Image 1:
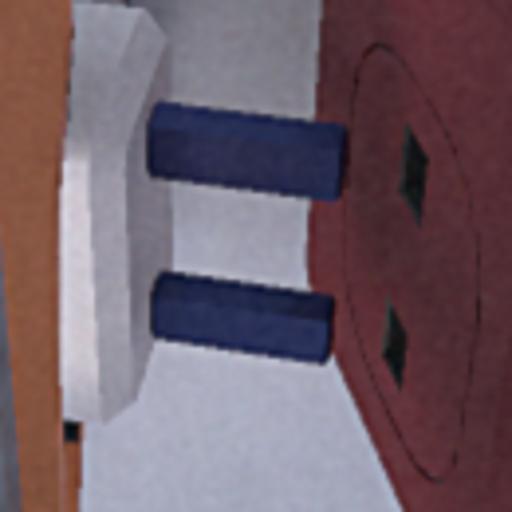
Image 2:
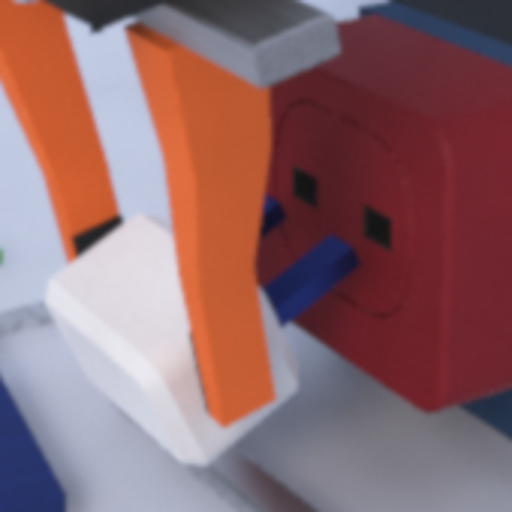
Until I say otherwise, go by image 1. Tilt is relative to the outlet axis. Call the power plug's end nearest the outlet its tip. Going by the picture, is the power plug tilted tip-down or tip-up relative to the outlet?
tip-down

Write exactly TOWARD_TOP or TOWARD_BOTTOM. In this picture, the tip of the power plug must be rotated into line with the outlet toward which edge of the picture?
TOWARD_TOP

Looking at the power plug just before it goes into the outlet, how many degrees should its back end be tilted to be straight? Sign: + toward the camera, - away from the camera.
+19°

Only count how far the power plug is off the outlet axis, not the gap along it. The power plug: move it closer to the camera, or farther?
Closer

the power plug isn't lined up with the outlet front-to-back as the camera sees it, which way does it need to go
forward, toward the camera

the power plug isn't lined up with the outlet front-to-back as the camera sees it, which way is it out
back, away from the camera

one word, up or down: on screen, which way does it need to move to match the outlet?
down
